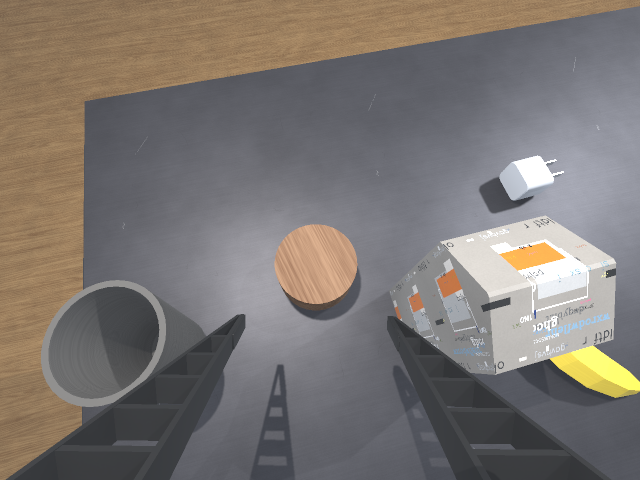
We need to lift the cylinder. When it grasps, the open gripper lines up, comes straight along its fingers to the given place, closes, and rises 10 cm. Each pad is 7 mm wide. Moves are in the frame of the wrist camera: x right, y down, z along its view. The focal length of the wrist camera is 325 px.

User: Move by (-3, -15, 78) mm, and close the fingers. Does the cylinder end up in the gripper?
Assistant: Yes

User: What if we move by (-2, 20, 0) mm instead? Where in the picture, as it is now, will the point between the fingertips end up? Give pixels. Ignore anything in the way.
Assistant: (313, 359)

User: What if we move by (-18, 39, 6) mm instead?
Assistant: (284, 390)

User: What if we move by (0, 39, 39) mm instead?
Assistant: (317, 366)

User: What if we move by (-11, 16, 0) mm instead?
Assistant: (296, 351)
